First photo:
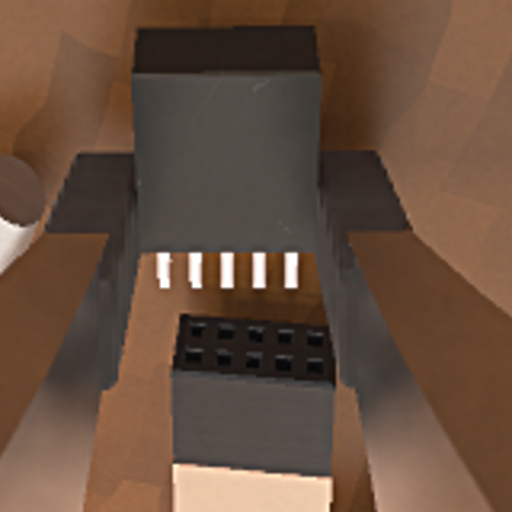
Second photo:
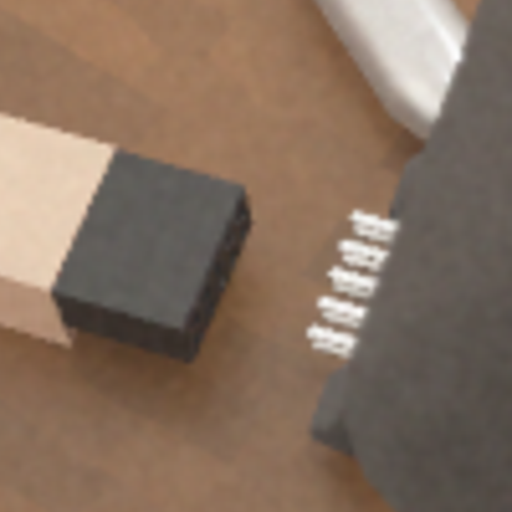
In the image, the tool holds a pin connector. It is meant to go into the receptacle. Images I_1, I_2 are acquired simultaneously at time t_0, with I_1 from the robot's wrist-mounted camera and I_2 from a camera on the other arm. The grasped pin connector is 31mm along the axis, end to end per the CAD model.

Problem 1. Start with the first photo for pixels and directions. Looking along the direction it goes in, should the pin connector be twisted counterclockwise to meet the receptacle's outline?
No.

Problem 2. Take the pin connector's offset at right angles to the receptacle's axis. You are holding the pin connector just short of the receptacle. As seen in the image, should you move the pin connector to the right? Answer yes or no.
Yes
